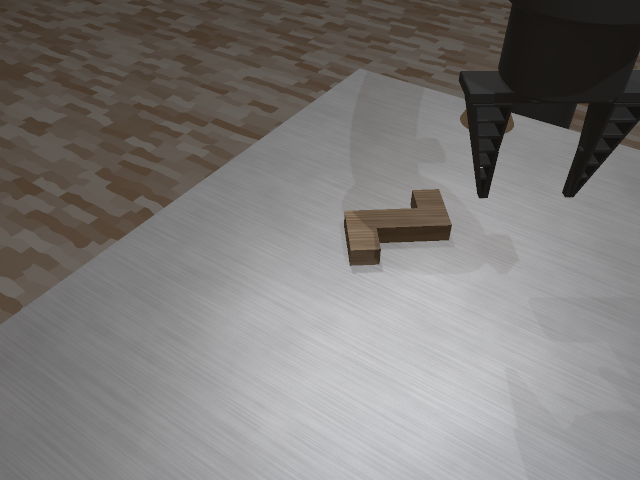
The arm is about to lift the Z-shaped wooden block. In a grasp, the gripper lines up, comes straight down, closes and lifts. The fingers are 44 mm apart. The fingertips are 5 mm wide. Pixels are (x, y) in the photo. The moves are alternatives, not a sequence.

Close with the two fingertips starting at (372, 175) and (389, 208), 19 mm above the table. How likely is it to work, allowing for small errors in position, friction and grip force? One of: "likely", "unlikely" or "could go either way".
unlikely

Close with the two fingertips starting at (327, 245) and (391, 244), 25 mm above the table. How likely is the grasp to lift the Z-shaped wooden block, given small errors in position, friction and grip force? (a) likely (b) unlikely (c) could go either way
b

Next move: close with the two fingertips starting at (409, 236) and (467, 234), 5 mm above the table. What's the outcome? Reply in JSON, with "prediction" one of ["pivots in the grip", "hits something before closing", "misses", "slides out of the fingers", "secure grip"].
{"prediction": "hits something before closing"}
